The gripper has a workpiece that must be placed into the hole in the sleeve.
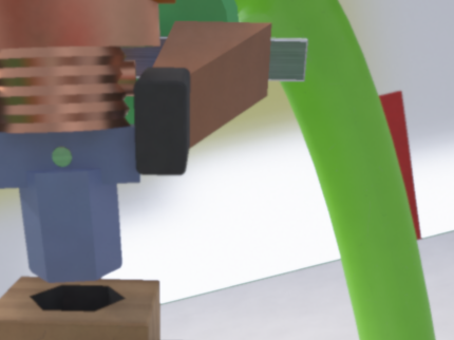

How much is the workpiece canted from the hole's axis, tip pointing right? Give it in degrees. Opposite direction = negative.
3
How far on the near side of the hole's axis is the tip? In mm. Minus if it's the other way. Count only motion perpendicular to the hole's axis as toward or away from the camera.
3.3
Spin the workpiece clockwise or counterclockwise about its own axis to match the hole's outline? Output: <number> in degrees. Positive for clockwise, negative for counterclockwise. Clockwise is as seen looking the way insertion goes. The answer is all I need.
5
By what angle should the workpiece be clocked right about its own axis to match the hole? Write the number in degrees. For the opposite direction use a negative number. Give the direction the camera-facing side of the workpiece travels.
-5
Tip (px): (76, 270)
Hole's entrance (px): (77, 297)
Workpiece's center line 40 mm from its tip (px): (54, 54)
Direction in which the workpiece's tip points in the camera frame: [0.03, 0.94, 0.35]
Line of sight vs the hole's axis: 72°
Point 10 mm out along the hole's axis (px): (75, 250)
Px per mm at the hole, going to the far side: 1.5
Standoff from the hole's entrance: 6.7 mm
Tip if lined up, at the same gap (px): (76, 266)
